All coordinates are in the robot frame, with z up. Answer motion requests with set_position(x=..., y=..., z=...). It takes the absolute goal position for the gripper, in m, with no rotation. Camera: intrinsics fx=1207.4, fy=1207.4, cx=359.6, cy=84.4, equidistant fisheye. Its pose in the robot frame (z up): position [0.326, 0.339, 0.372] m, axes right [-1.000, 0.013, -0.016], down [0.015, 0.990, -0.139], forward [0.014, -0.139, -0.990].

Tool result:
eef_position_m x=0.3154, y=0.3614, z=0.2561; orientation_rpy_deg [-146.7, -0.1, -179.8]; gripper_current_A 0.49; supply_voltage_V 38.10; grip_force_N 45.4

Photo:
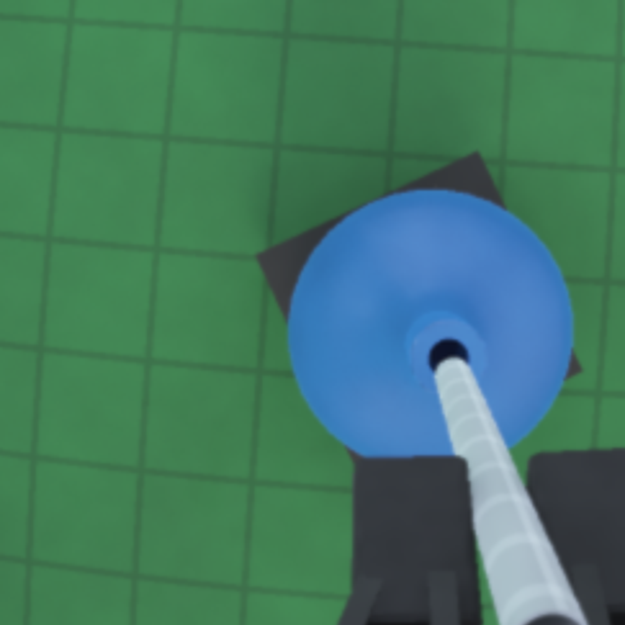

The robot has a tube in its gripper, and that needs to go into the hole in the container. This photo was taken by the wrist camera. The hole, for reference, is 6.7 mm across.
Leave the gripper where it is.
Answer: set_position(x=0.3154, y=0.3614, z=0.2561)
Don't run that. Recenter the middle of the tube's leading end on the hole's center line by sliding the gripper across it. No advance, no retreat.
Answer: set_position(x=0.3155, y=0.3596, z=0.2561)
